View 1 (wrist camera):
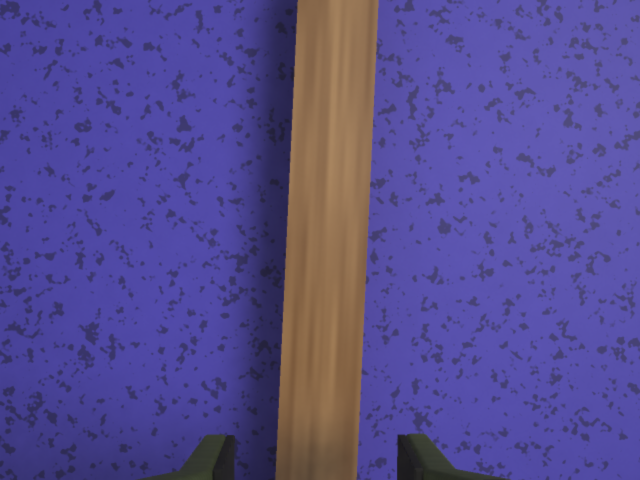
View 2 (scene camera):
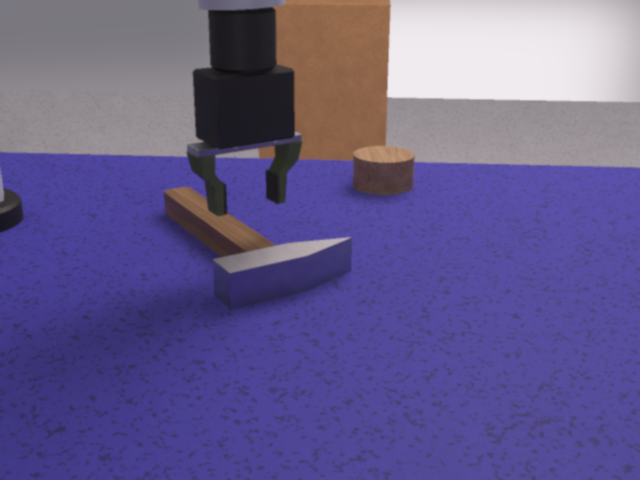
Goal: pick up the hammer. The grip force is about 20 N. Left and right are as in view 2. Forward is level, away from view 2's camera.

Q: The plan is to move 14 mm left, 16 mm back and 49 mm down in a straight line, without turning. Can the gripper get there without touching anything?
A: No
